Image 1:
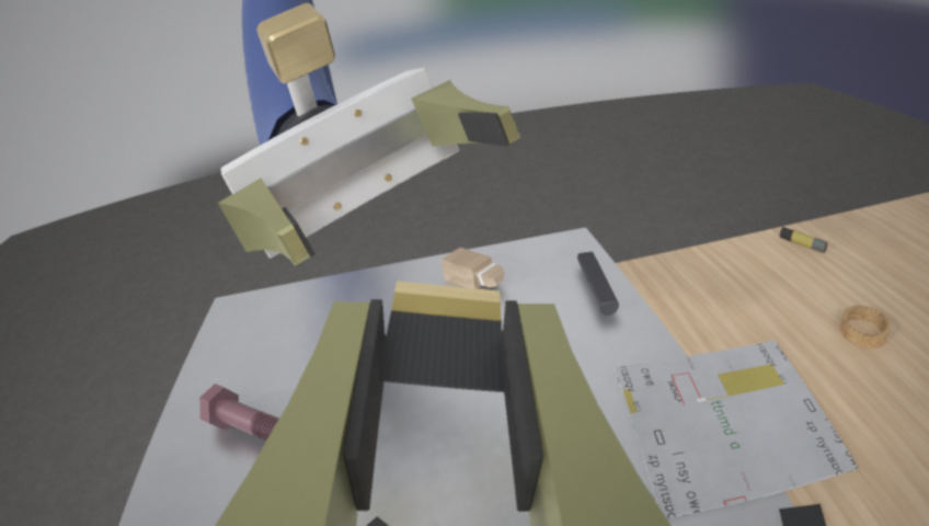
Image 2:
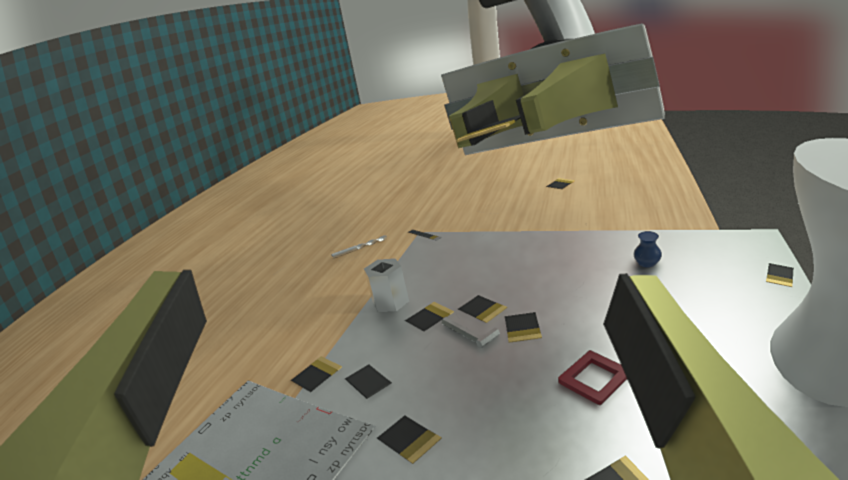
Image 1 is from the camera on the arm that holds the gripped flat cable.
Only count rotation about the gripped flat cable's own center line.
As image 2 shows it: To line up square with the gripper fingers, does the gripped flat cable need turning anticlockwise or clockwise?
clockwise
